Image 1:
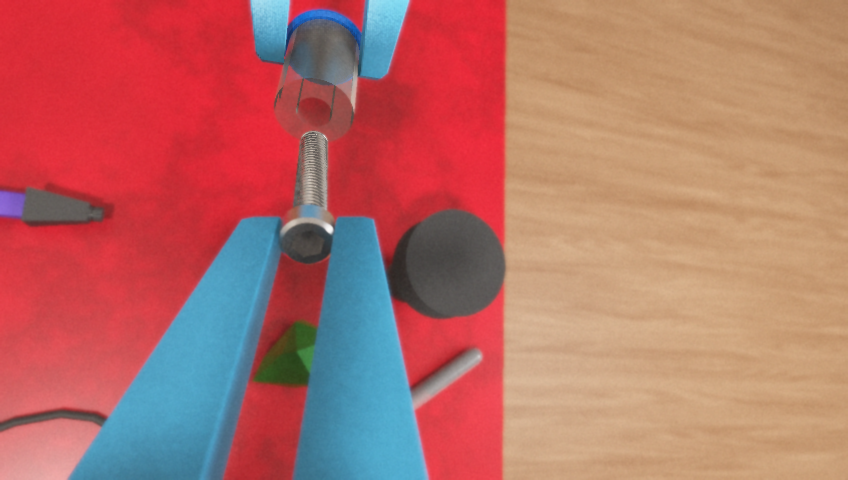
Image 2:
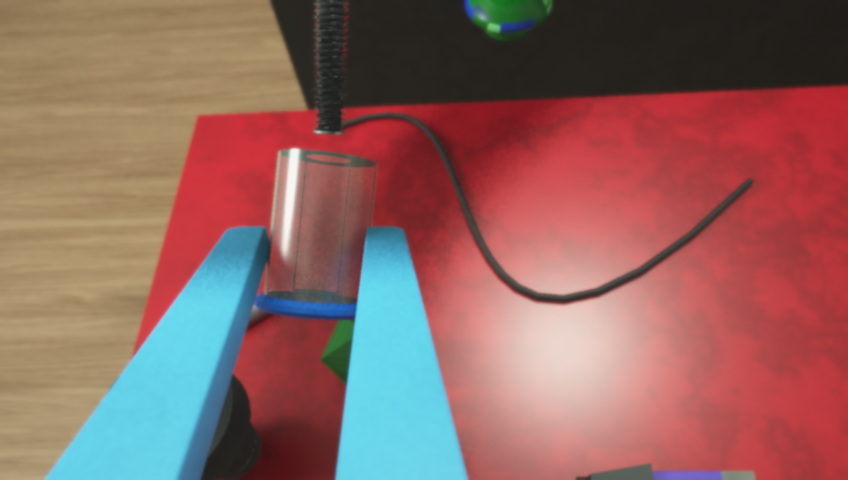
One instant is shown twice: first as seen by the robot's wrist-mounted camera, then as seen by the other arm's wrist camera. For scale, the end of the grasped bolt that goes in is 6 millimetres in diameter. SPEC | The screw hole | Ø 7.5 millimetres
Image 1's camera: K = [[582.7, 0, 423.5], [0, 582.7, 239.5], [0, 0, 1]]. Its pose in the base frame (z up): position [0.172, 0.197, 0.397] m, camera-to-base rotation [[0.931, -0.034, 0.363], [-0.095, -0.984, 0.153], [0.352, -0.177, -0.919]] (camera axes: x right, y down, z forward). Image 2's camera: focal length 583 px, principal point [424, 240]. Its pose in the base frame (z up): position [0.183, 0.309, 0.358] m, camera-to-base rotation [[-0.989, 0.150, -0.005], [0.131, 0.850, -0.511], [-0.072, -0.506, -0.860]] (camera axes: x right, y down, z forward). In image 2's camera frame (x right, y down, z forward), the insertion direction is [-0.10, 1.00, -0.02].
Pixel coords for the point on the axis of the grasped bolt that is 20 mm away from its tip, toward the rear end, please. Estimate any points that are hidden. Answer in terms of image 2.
[331, 13]

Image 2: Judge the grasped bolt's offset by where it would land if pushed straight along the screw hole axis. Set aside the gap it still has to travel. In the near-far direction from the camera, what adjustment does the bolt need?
Move it nearer the camera.

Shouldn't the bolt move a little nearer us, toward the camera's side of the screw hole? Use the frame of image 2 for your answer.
Yes

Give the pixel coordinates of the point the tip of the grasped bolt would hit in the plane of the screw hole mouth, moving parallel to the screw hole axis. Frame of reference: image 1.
[316, 127]

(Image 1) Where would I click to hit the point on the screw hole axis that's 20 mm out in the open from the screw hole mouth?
[303, 176]

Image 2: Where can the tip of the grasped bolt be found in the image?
[329, 133]

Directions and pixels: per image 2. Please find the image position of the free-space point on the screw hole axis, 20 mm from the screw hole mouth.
[340, 43]

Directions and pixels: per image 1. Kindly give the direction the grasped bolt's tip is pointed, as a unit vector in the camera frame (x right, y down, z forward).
[-0.13, -0.57, 0.81]

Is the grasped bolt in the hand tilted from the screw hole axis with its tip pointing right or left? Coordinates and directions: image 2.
right

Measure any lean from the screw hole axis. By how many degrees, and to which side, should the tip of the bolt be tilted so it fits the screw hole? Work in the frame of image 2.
5° to the left

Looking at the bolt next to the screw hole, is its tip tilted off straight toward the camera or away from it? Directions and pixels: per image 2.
Its tip is tilted off away from the camera.

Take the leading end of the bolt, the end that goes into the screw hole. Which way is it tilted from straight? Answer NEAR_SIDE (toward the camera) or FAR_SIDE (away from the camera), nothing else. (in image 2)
FAR_SIDE

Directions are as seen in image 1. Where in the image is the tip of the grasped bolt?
[313, 142]

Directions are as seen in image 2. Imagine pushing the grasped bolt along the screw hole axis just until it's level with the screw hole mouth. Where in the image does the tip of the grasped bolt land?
[326, 161]

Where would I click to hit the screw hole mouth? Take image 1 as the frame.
[314, 112]

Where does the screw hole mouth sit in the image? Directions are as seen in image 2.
[328, 158]

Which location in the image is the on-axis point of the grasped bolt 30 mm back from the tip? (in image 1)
[309, 220]
